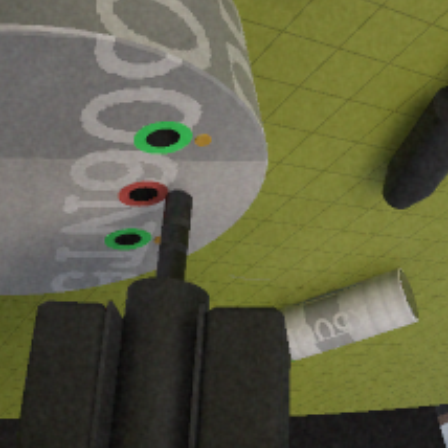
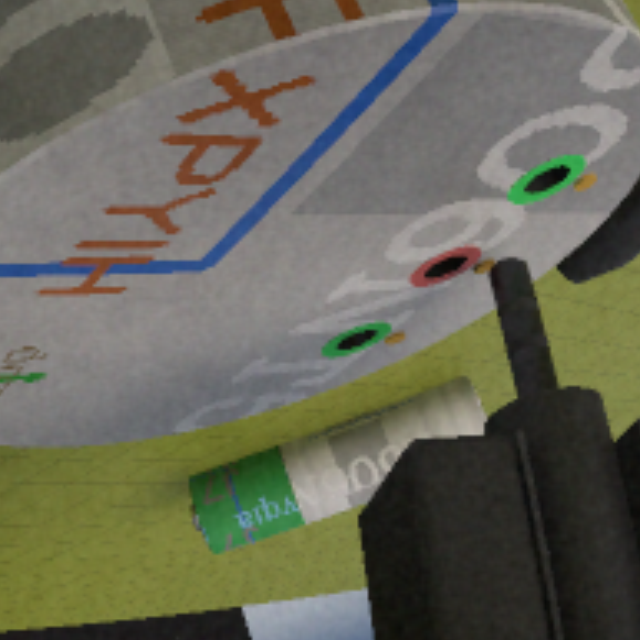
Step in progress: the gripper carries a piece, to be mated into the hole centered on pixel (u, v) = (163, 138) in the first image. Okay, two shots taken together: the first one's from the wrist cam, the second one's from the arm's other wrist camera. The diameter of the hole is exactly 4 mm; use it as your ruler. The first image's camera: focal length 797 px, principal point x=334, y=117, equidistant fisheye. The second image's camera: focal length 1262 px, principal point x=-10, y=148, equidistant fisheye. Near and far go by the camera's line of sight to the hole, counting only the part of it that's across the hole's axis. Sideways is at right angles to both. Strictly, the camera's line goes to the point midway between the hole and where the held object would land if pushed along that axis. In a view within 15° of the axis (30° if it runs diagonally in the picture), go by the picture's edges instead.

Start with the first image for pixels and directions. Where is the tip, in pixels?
x=179, y=194
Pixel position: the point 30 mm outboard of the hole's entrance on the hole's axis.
x=201, y=391
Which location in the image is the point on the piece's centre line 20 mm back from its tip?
x=163, y=342
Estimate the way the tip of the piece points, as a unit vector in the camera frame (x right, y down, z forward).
[0.00, -0.79, 0.61]
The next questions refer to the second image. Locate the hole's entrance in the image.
x=546, y=179
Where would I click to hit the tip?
x=506, y=265
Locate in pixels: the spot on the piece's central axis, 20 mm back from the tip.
x=558, y=484
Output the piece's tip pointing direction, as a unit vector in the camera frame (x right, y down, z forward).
[0.00, -0.79, 0.61]
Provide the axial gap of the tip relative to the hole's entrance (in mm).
1.7
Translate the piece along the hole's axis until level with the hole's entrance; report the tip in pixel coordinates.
x=498, y=247
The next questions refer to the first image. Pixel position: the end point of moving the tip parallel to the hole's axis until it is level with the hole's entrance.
x=178, y=182
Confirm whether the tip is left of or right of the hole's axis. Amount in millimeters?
1.1 mm right
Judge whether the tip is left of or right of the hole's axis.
right
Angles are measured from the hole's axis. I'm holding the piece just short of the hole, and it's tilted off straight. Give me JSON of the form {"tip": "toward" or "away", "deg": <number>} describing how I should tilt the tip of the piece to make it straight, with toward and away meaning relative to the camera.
{"tip": "toward", "deg": 4}
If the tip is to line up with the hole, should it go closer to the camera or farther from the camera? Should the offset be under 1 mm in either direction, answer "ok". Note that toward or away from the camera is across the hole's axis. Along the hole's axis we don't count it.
closer
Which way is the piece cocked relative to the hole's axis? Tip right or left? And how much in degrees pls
13° right
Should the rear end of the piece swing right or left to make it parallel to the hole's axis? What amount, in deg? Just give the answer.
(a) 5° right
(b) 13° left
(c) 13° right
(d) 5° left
c
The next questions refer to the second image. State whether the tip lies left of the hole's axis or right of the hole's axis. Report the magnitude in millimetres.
5.9 mm left
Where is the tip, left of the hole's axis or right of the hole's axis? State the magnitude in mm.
5.9 mm left
